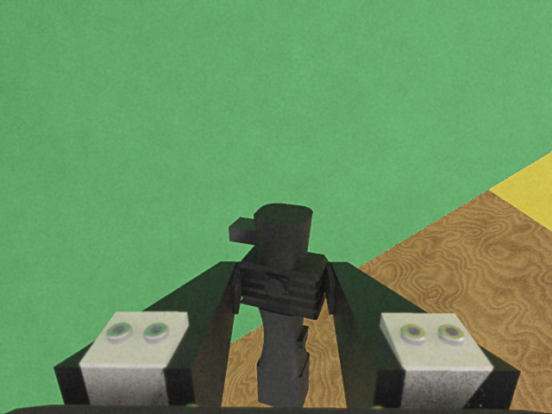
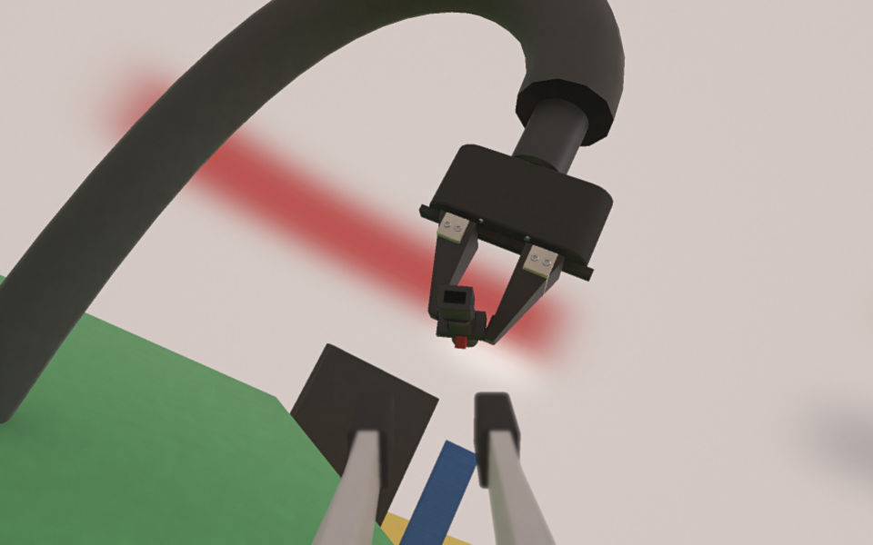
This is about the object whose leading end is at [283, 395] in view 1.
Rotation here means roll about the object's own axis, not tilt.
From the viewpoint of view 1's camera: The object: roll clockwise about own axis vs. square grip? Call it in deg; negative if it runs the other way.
19
